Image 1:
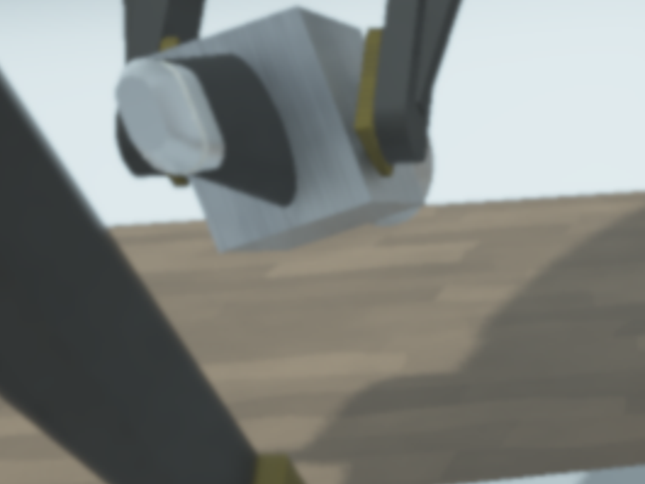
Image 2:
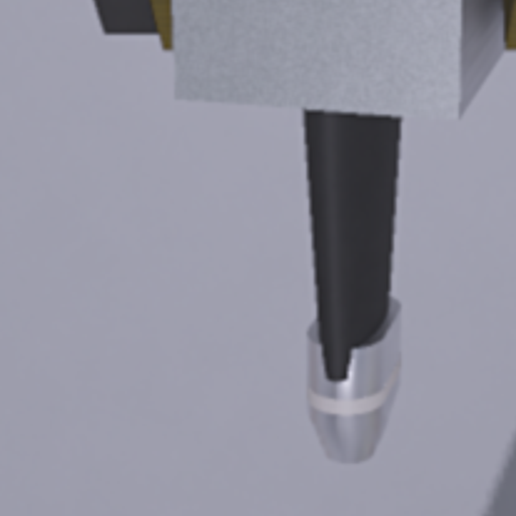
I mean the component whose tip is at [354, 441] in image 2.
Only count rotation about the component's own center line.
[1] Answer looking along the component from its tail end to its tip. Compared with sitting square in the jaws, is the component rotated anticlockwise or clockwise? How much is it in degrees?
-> clockwise, 14°

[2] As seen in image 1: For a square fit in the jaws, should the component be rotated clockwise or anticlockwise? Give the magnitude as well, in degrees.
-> clockwise, 14°

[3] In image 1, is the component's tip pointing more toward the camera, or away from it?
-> toward
